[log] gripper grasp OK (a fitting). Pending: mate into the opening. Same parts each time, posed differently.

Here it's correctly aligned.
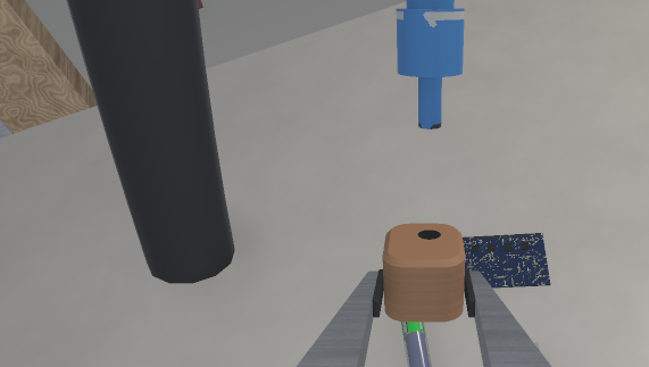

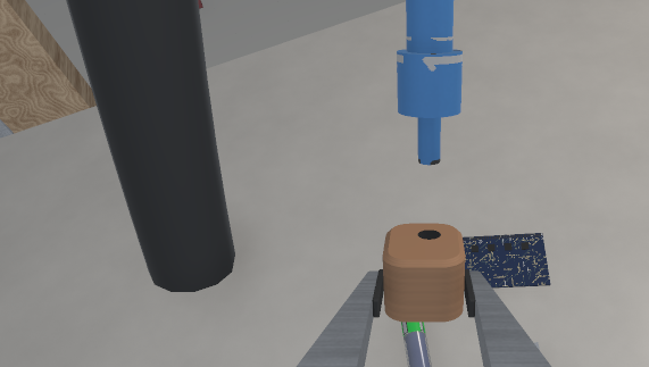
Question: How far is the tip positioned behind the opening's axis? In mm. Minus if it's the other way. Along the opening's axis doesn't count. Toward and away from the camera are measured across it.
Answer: 0
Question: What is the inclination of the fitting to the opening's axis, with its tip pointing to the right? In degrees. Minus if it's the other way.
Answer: 0.0
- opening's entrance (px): (429, 234)

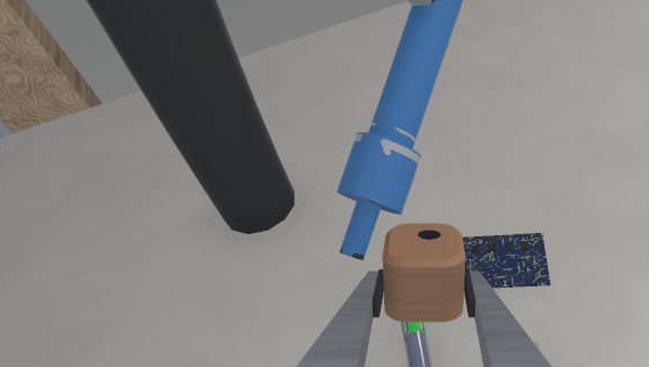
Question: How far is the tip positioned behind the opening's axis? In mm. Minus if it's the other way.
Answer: -21
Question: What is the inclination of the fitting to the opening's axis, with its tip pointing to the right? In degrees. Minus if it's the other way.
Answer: -20.2
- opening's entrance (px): (429, 234)

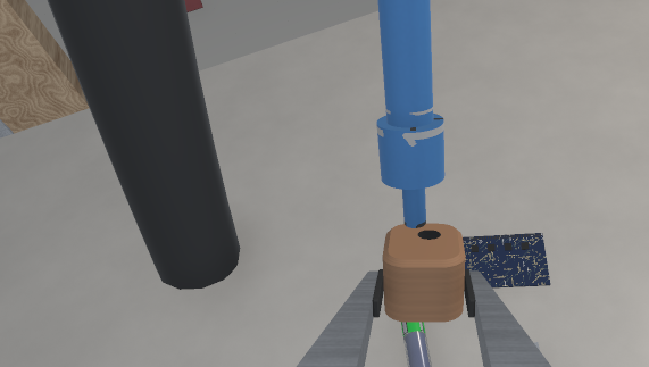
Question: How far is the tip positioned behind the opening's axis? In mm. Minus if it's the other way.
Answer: -6
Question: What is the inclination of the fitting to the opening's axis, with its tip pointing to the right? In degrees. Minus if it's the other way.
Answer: +2.1
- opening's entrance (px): (429, 234)

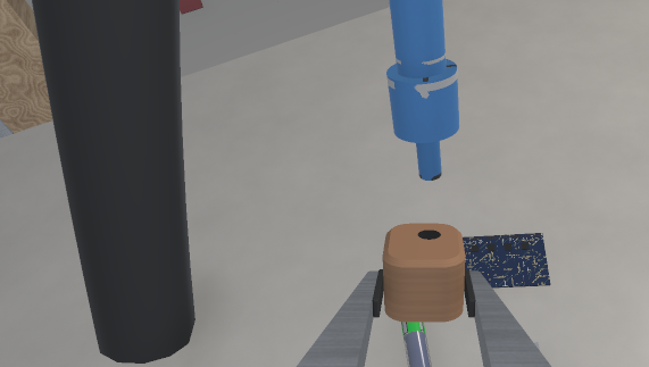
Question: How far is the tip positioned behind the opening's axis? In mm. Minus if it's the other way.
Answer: -4
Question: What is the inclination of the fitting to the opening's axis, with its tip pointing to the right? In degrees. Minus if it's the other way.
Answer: +4.5
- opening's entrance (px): (429, 234)

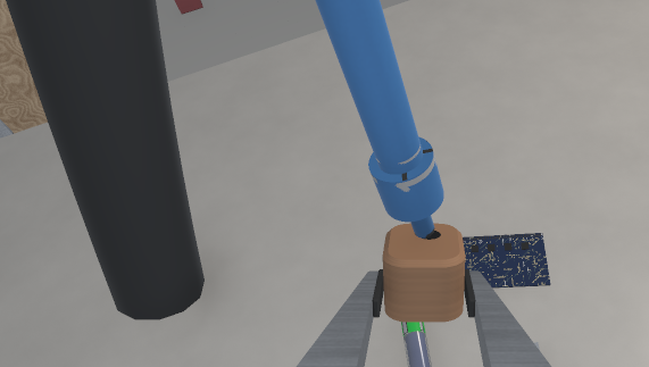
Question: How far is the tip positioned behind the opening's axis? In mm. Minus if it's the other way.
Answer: 0
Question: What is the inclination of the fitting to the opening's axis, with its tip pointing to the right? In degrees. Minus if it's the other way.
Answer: +12.0
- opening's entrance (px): (429, 234)

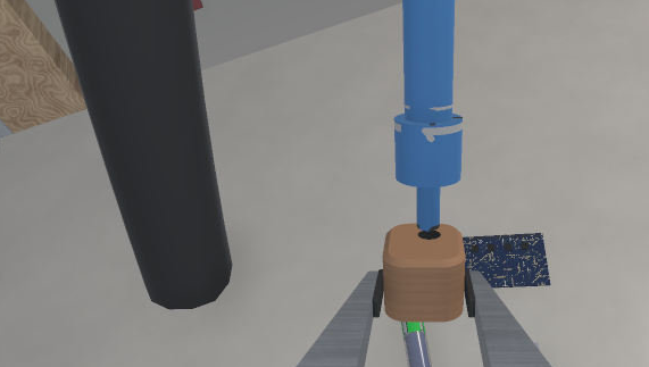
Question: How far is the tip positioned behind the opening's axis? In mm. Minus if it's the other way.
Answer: -10
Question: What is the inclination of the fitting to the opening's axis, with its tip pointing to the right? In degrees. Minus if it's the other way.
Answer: +0.1
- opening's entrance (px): (429, 234)

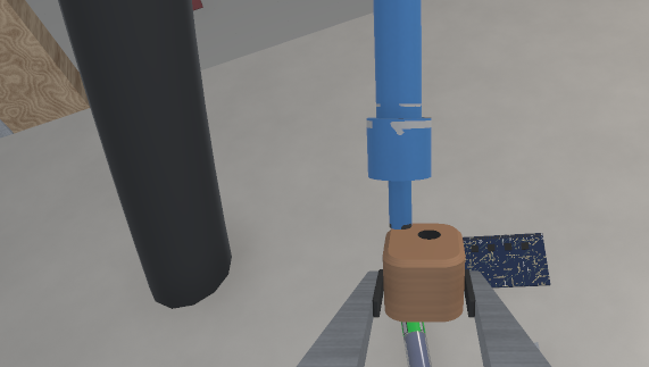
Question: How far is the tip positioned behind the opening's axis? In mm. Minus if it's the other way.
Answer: -8
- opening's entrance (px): (429, 234)
